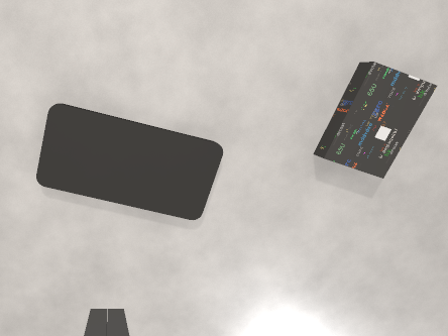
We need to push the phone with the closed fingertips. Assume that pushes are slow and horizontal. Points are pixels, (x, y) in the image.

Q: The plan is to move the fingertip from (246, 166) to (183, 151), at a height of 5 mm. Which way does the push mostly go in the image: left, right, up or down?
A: left

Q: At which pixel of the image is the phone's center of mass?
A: (128, 163)

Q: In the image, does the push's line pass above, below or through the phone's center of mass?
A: Above it

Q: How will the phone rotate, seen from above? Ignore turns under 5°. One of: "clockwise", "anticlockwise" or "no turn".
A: anticlockwise
